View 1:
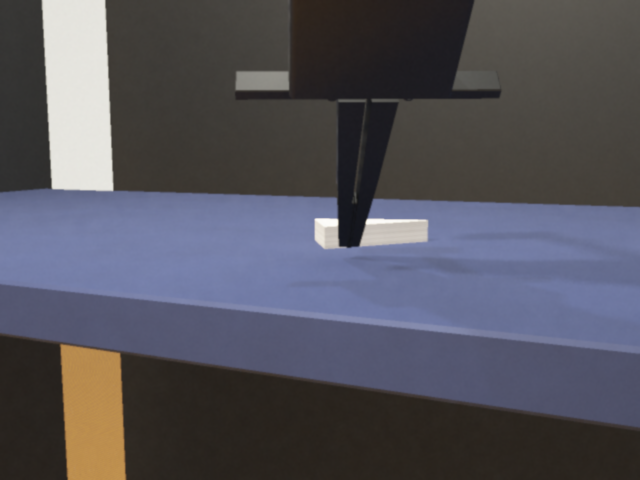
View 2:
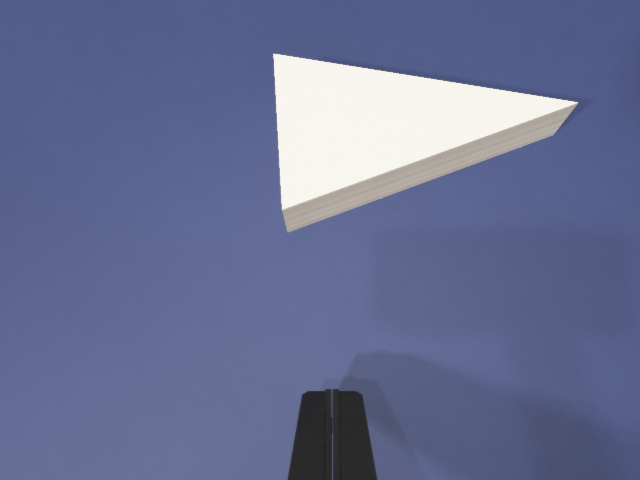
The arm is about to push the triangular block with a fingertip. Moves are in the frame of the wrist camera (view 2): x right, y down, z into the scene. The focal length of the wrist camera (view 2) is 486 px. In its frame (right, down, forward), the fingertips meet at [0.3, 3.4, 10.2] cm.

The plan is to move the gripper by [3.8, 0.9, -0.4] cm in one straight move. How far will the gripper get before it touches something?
All the way

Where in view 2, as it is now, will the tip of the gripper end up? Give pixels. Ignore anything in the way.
[520, 455]
